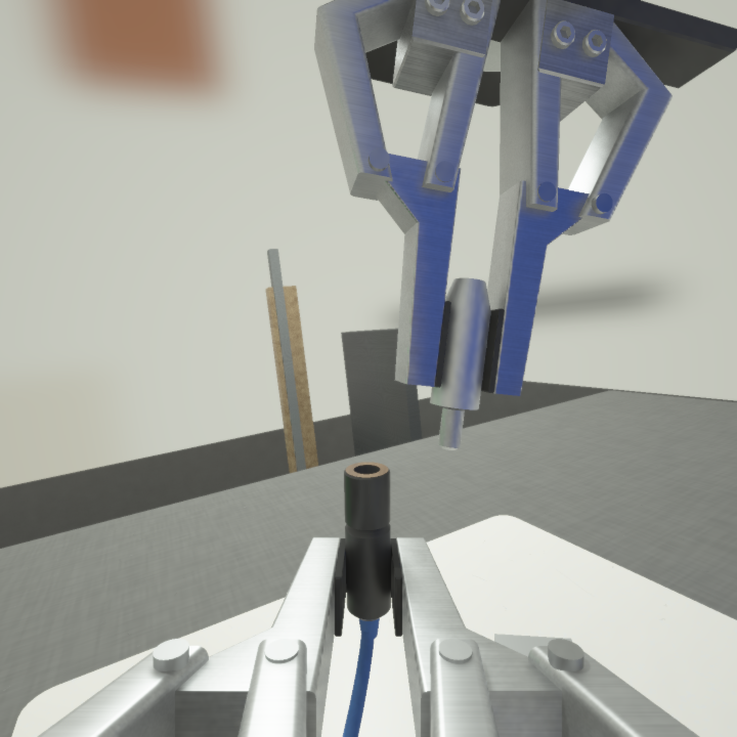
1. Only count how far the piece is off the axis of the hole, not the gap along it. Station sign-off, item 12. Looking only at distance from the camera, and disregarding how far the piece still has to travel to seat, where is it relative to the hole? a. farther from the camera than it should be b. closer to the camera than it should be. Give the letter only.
a
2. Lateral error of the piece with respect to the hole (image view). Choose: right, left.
Right
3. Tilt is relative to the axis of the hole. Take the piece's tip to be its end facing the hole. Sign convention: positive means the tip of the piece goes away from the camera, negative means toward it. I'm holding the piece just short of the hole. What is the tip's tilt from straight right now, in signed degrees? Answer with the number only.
-6
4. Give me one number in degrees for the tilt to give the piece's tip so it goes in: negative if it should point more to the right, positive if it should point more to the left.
-7°
